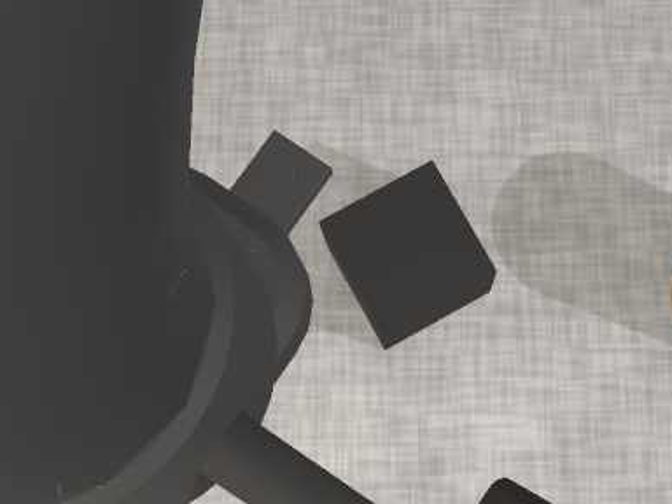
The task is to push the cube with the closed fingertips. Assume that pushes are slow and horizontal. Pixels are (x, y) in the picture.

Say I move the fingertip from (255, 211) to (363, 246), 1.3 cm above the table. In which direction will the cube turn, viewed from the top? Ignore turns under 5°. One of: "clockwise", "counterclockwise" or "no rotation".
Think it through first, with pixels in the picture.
In the picture, it goes mostly right.
The center of mass is at (407, 258). Projected to the push's height, it's at (408, 262).
The push's line passes through the center of mass.
Pushing right, through the center of mass, slides it with almost no turn.
Answer: no rotation
